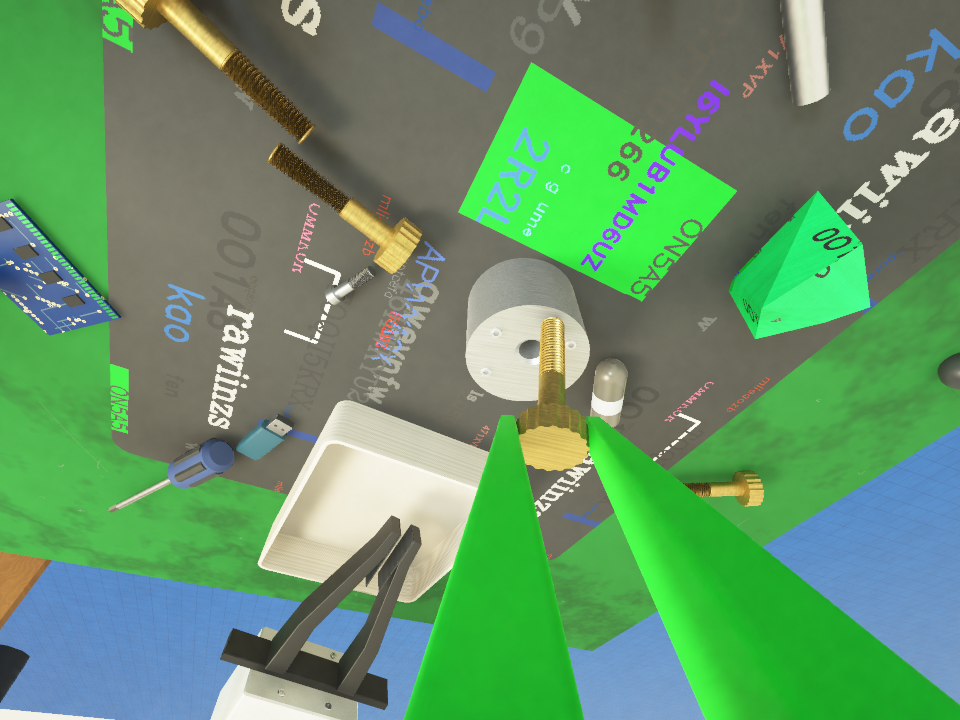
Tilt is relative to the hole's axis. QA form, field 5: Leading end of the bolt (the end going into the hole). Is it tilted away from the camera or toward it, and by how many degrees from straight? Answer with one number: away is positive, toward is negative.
-1.7°

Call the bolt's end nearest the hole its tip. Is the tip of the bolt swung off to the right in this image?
Yes.

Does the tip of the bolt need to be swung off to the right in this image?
No.

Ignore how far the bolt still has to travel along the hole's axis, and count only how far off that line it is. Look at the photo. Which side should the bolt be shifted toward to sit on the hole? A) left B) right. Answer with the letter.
A

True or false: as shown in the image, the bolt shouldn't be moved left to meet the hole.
False

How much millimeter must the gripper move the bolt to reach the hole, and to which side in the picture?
11 mm to the left

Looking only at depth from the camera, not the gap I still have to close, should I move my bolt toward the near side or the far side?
Toward the far side.

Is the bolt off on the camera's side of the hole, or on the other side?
the camera's side

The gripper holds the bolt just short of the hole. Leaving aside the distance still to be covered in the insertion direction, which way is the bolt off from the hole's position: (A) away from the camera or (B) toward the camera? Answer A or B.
B
